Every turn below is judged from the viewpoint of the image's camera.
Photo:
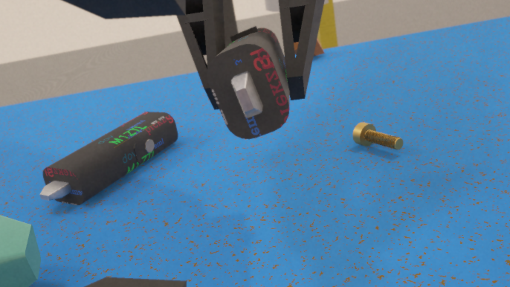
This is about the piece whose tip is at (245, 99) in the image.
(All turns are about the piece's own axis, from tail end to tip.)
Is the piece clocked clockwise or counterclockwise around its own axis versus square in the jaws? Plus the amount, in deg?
14° counterclockwise

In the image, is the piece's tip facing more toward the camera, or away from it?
Toward

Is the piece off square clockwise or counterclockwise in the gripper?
Counterclockwise
